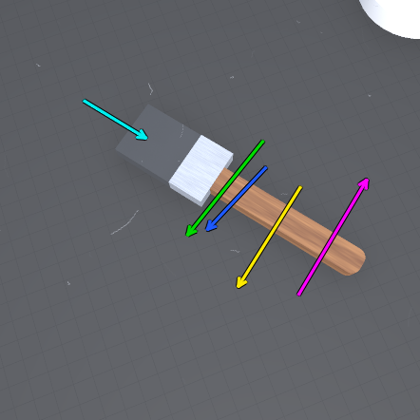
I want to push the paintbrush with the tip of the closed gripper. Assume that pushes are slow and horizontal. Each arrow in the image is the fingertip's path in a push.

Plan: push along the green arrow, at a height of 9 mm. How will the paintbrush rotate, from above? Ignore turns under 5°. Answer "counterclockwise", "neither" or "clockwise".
clockwise
